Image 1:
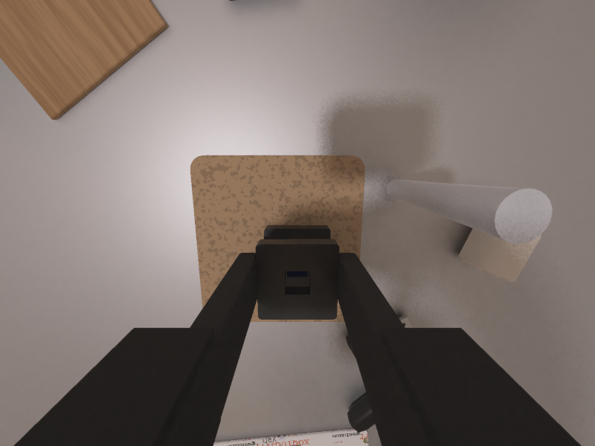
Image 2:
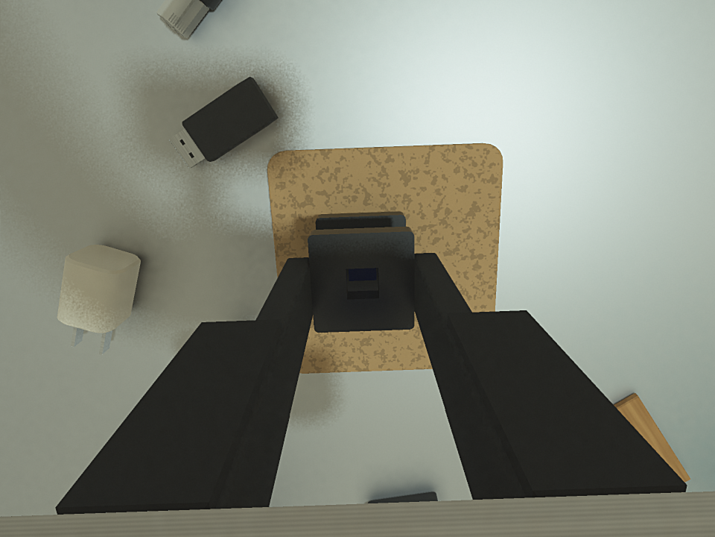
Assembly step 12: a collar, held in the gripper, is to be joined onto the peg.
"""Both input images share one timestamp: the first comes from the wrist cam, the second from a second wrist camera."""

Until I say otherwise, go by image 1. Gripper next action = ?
It's lined up and straight, so slide it straight on.
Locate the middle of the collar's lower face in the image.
[297, 275]
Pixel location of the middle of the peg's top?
[297, 267]
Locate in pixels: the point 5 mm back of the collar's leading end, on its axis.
[297, 279]
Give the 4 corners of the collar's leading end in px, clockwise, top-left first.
[258, 239], [336, 238], [334, 309], [260, 309]
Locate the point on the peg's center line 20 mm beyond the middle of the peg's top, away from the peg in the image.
[297, 283]
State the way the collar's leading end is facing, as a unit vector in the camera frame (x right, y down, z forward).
[0.00, -0.22, 0.98]
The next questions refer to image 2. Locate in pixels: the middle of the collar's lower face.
[362, 276]
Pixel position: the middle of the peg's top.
[362, 267]
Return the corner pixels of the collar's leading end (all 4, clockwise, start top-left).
[309, 229], [411, 226], [411, 320], [316, 323]
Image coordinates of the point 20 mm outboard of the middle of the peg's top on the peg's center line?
[362, 283]
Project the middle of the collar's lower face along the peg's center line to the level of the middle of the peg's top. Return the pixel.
[362, 267]
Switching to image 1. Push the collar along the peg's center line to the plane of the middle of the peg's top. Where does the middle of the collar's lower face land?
[297, 267]
